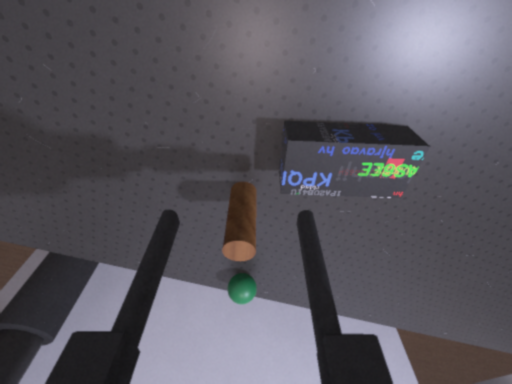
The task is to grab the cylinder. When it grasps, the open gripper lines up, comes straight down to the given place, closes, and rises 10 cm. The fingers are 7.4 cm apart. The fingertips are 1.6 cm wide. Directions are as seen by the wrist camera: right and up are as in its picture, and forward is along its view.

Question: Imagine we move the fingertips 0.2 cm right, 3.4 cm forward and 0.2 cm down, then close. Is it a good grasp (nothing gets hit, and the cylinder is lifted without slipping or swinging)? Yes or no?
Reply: Yes

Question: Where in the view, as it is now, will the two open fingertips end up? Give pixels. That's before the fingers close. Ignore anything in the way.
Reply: [195, 216] and [291, 216]

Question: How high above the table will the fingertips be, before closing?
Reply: 3.4 cm

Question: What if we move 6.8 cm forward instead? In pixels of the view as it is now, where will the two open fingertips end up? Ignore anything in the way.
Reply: [202, 210] and [284, 210]

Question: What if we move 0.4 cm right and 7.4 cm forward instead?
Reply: [208, 209] and [288, 210]

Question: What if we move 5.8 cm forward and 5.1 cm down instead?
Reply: [200, 269] and [285, 269]
